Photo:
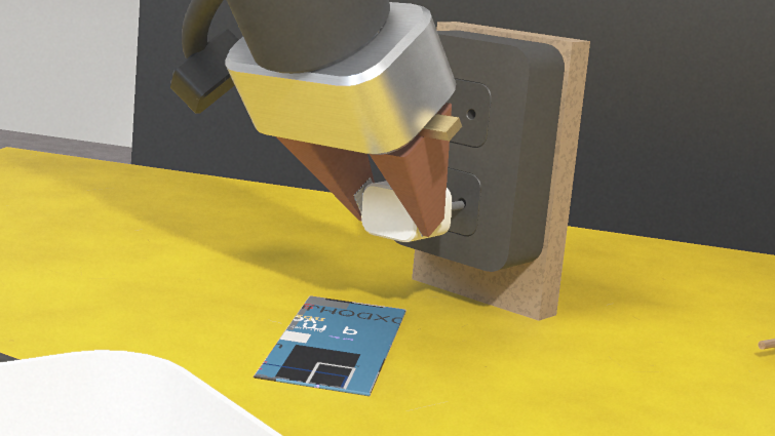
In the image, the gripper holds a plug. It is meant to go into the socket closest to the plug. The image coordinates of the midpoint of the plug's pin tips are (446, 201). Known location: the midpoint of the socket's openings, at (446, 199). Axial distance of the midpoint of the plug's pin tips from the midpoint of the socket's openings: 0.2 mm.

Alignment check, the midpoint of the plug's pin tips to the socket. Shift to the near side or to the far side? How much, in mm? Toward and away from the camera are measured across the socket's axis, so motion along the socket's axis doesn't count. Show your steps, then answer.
Tip at (446, 201), socket at (446, 199)
Gap along the axis ≈ 0.2 mm
Pushed straight in, it lands at (446, 201)
Its miss has a component of 0.5 px to the far side
Scale that way ≈ 1.55 px/mm
Offset = 0.5 / 1.55 = 0.3 mm
So: near side, 0.3 mm
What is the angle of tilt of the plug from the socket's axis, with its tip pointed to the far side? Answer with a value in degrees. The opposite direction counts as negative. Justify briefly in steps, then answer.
If it were straight, the plug would be seen about 38° from end-on
It's seen about 38° from end-on
Its rear end leans 38 - 38 = 0°
So: 0
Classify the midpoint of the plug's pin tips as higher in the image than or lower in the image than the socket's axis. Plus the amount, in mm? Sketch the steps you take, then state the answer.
Tip at (446, 201), socket at (446, 199)
Gap along the axis ≈ 0.2 mm
Pushed straight in, it lands at (446, 201)
Its miss has a component of 2.4 px toward the bottom of the picture
Scale that way ≈ 1.94 px/mm
Offset = 2.4 / 1.94 = 1.2 mm
So: lower, 1.2 mm
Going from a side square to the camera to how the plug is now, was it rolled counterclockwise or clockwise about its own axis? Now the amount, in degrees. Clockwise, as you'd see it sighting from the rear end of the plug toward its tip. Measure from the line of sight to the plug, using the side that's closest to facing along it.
clockwise, 18°
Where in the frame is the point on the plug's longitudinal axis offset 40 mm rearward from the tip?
(397, 210)
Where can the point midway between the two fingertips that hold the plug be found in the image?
(401, 220)
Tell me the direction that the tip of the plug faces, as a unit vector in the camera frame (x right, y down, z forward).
[0.72, -0.09, 0.69]
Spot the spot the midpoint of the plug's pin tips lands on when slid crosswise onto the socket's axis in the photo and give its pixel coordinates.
(446, 199)
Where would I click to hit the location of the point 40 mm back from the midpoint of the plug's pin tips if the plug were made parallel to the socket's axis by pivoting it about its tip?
(397, 210)
